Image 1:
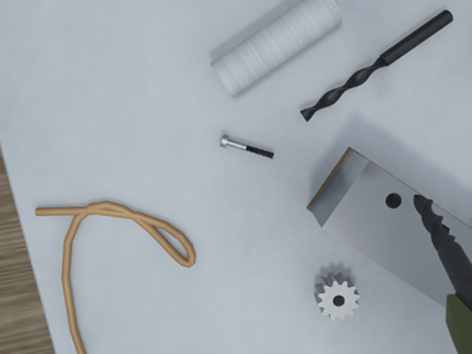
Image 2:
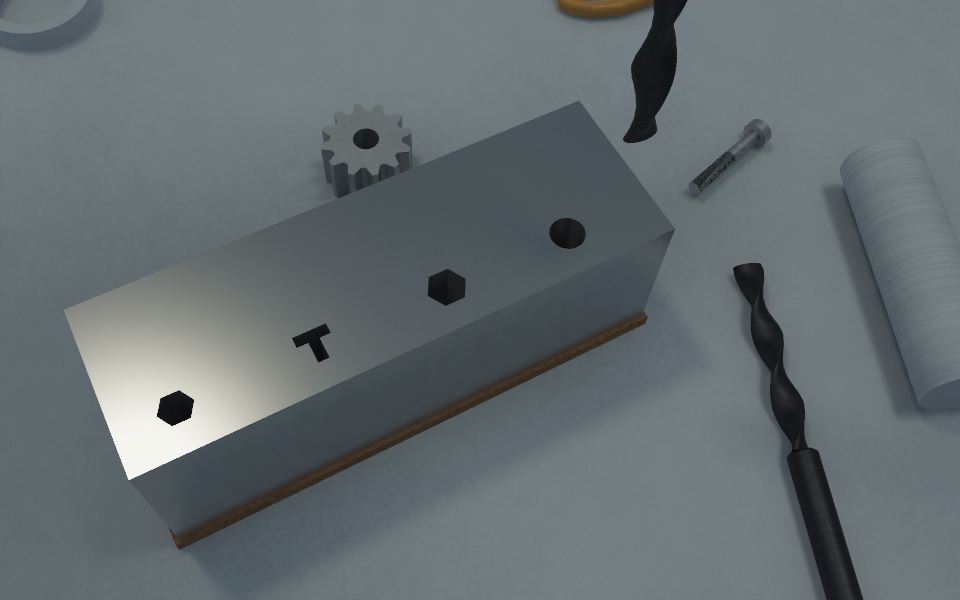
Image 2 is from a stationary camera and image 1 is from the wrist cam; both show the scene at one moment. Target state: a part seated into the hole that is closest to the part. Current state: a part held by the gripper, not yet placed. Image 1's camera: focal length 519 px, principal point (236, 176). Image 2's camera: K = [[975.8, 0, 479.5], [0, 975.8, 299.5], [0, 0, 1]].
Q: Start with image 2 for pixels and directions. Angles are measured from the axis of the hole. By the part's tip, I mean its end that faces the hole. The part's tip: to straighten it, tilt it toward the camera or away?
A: Away, by 11°.
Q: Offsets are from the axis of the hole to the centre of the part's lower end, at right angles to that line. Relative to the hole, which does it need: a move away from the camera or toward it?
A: away
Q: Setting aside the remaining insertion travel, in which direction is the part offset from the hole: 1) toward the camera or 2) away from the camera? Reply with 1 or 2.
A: 1
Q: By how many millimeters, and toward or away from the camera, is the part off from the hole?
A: 1.6 mm toward the camera.
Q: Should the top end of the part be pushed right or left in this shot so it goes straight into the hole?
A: Right.
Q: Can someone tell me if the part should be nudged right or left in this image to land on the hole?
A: It should be nudged left.
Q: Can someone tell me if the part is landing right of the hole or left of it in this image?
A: It's landing right of it.
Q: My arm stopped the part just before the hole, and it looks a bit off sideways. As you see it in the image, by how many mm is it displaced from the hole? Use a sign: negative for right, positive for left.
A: -9.4 mm
